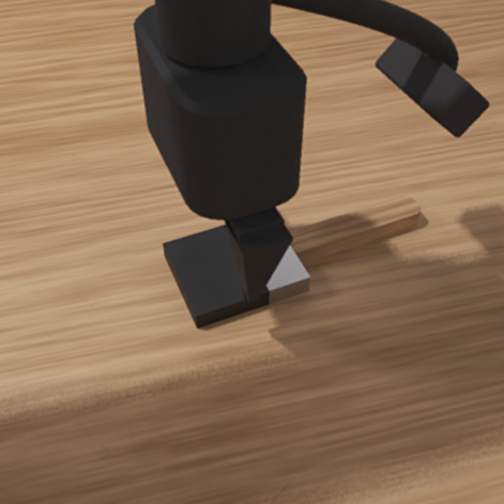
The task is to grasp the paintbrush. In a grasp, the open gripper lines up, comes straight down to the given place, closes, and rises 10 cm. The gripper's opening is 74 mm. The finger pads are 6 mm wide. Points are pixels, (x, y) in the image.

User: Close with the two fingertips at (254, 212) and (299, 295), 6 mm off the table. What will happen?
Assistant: It's held firmly, and lifts cleanly.
